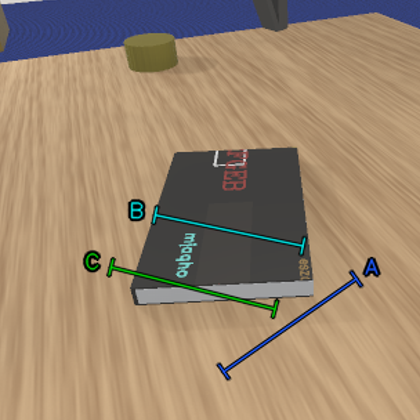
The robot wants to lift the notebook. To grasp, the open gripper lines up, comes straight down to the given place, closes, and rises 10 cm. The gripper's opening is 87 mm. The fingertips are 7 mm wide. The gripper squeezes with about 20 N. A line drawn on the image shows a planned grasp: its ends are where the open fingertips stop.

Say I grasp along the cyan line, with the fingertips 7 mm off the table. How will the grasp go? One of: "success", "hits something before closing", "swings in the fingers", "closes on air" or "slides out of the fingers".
hits something before closing
